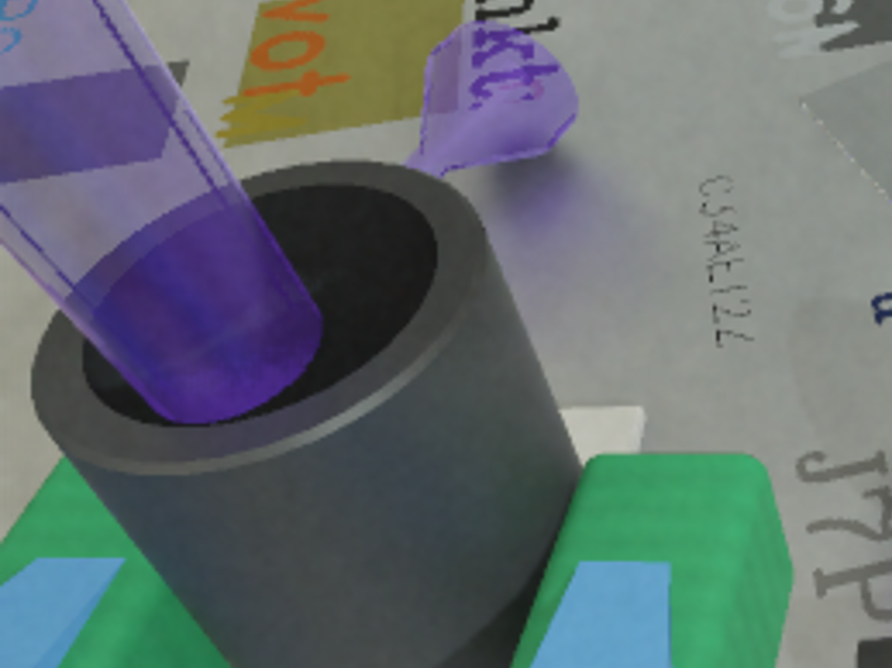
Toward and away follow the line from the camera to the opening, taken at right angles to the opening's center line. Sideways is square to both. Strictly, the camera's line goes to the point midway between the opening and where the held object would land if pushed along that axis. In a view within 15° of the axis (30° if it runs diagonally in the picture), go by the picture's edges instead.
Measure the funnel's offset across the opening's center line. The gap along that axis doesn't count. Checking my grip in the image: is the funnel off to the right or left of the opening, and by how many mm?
Left, 2.4 mm

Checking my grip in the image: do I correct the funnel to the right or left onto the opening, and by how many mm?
Right, 2.4 mm

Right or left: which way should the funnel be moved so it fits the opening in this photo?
right

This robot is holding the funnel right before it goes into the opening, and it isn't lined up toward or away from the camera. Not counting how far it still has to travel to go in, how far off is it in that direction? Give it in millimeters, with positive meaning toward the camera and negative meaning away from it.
+3.5 mm

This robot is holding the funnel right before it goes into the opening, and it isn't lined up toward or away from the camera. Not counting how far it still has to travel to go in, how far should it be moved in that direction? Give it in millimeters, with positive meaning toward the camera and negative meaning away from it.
-3.5 mm

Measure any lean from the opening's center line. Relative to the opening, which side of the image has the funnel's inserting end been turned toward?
Right

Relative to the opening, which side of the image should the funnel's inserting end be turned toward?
Left

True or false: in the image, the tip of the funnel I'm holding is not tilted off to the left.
True
